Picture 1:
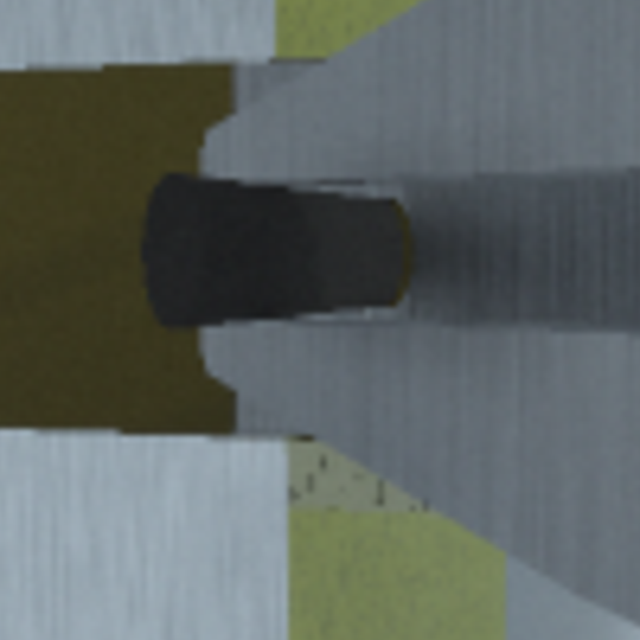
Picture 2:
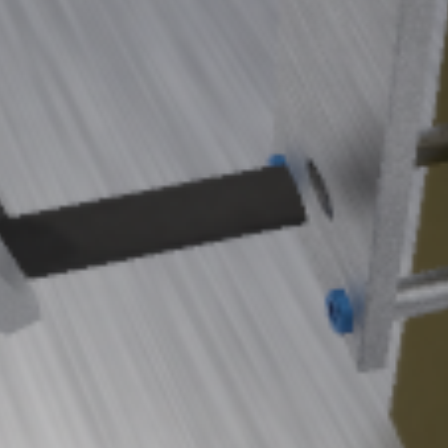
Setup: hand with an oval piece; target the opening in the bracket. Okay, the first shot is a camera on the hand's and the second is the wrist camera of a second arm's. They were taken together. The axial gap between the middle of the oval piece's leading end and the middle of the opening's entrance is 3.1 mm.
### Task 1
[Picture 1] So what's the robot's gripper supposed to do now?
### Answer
It's lined up and straight, so slide it straight in.
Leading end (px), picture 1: (382,252)
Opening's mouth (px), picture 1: (390,253)
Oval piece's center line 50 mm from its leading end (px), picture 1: (206,251)
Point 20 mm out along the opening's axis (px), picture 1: (335,252)
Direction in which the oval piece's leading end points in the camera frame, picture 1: [0.42, 0.00, 0.91]
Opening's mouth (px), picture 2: (319,188)
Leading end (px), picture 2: (294,193)
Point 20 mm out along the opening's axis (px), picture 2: (155,221)
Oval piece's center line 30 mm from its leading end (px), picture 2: (44,243)
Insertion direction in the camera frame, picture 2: [0.96, -0.19, 0.21]
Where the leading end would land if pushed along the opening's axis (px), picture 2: (319,188)
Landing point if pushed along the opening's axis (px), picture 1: (390,252)
